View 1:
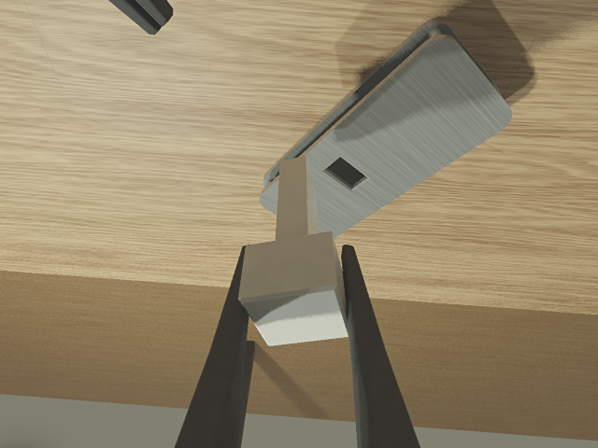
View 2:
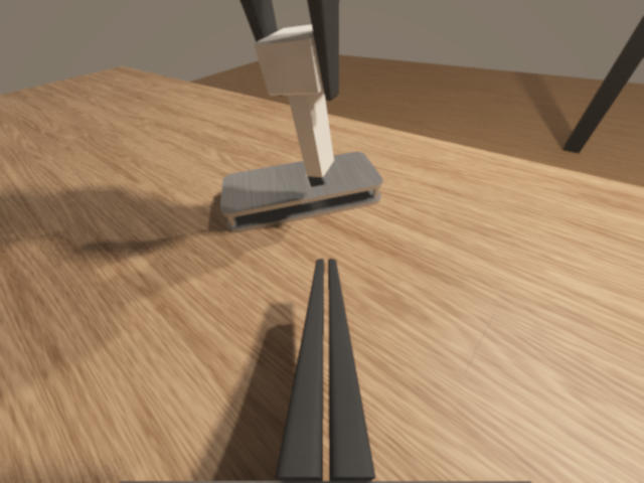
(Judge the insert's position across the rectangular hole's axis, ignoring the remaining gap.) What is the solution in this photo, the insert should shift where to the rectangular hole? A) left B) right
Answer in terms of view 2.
A

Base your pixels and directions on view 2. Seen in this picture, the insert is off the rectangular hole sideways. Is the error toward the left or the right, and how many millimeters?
Toward the right, 4.8 mm

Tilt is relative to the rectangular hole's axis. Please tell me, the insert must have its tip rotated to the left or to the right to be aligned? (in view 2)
To the left.

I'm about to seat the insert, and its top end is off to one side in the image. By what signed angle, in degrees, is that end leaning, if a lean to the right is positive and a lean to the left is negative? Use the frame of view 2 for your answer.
-5°

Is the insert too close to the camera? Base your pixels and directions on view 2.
Yes.

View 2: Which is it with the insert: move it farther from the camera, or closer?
Move it farther from the camera, 31.5 mm.

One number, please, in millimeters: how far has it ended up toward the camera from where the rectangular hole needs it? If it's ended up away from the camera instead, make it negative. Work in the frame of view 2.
+31.5 mm

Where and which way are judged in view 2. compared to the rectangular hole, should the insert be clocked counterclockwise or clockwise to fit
counterclockwise

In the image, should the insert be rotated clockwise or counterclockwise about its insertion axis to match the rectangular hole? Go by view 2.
counterclockwise

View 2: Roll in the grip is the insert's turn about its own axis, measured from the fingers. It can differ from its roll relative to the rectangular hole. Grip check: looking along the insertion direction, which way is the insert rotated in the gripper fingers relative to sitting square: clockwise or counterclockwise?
Counterclockwise
